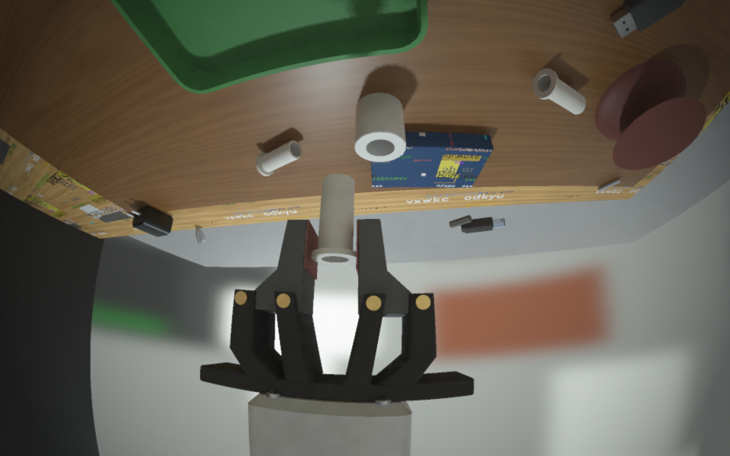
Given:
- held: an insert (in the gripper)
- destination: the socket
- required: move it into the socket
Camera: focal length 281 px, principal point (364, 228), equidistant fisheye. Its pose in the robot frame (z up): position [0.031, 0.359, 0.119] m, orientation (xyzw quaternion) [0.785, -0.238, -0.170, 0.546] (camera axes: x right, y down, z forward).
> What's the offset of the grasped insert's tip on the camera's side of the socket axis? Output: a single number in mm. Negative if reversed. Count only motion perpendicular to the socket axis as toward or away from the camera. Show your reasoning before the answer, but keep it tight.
Tip at (338, 181), socket at (380, 148)
Gap along the axis ≈ 33.3 mm
Pushed straight in, it lands at (342, 120)
Its miss has a component of 27.1 px towards the camera
Scale that way ≈ 1.25 px/mm
Offset = 27.1 / 1.25 = 21.7 mm
Answer: 21.7
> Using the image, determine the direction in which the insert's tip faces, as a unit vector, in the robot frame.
[0.00, 0.00, -1.00]
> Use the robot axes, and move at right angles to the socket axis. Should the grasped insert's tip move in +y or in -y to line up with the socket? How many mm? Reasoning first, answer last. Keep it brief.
Move right ≈ 19.0 mm, along [0.82, -0.57, 0.00]
Move away from the camera ≈ 21.7 mm, along [-0.57, -0.82, 0.00]
y: 19.0 × -0.57 + 21.7 × -0.82 = -28.6 mm
Answer: 28.6 mm -y
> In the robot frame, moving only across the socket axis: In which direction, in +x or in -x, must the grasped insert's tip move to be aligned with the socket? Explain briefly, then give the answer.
Move right ≈ 19.0 mm, along [0.82, -0.57, 0.00]
Move away from the camera ≈ 21.7 mm, along [-0.57, -0.82, 0.00]
x: 19.0 × 0.82 + 21.7 × -0.57 = 3.2 mm
Answer: +x
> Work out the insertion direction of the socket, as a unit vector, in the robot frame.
[0.00, 0.00, -1.00]
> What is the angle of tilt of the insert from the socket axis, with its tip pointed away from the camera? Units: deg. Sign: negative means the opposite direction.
0
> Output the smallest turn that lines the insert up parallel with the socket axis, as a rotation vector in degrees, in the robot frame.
[0, 0, 0]
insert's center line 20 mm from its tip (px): (336, 228)
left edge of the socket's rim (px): (366, 147)
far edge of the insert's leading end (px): (339, 189)
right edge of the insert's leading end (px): (354, 182)
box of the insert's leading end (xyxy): [322, 173, 354, 189]
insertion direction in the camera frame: [0.01, -0.94, 0.35]
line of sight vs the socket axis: 54 degrees
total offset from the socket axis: 28.9 mm
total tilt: 0 degrees
